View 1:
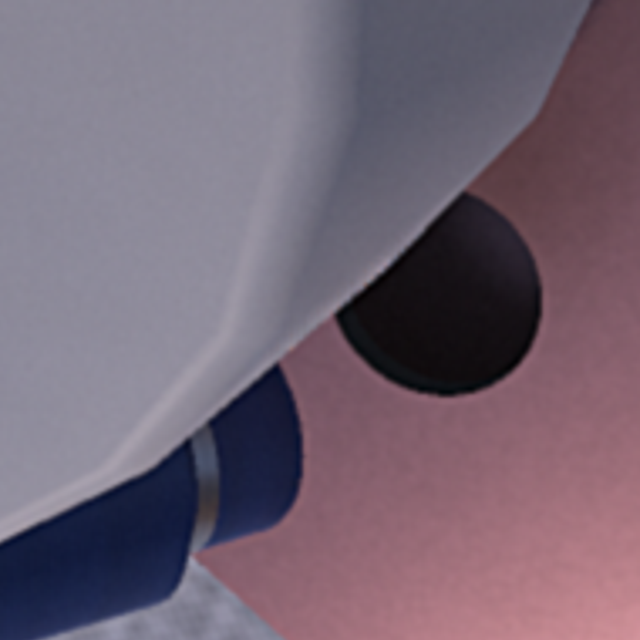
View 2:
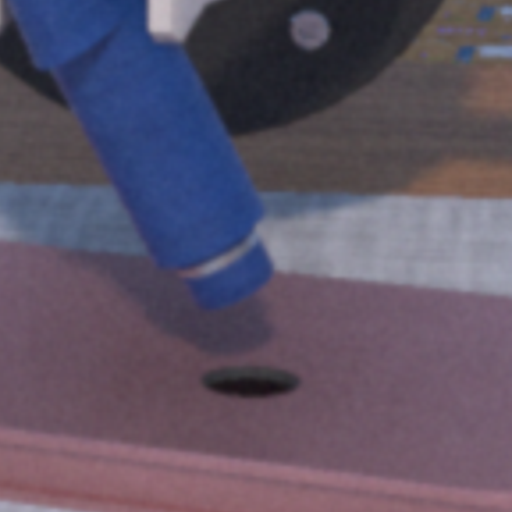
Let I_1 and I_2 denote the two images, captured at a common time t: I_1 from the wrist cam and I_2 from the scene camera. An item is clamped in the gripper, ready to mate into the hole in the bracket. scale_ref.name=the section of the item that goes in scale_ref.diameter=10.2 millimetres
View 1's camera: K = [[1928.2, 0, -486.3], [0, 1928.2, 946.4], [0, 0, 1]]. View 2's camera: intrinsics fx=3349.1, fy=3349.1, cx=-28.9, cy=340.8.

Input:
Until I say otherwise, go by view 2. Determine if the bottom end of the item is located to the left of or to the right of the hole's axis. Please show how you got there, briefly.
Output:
Tip at x=236, y=287, hole at x=250, y=381
Gap along the axis ≈ 12.1 mm
Pushed straight in, it lands at x=234, y=387
Its miss has a component of 15.6 px to the left
Scale that way ≈ 8.66 px/mm
Offset = 15.6 / 8.66 = 1.8 mm
=> Left
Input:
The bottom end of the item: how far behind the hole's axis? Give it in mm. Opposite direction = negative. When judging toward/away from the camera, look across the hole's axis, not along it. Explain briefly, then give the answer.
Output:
View 2: tip at x=236, y=287, hole at x=250, y=381
View 1: tip at x=250, y=429, hole at x=430, y=293
Let g be the gap along the axis, d the offset away from view 2's camera, and s the offset to the right in view 2
s ≈ -1.8 mm
In view 2 it looks 10.7 mm out along the axis: 0.95 g + 0.33 d = 10.7
In view 1 it looks 9.9 mm out along the axis: 0.63 g - 0.69 d - 0.36 s = 9.9
Solving: g = 12.1 mm, d = -2.4 mm
=> -2.4
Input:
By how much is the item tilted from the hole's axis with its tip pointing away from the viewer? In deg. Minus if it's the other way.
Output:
+3
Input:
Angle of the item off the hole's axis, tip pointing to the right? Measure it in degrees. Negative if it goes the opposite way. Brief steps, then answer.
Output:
Tip at x=236, y=287
30 mm back along its center line: x=118, y=61
If it were straight, that would be at x=241, y=31
The difference has a component of 122.0 px to the left
At about 8.97 px/mm, that's 122.0 / 8.97 = 13.6 mm
Its back end leans asin(13.6 / 30) = 27° that way, so its tip points to the right
=> +27
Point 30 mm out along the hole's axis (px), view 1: x=64, y=598
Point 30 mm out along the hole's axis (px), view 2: x=255, y=131
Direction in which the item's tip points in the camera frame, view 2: [0.46, 0.84, 0.29]
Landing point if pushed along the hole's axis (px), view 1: x=386, y=317
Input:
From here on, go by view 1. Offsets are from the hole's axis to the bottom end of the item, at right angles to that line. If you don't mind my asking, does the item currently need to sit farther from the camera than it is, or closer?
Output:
closer
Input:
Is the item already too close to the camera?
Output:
No
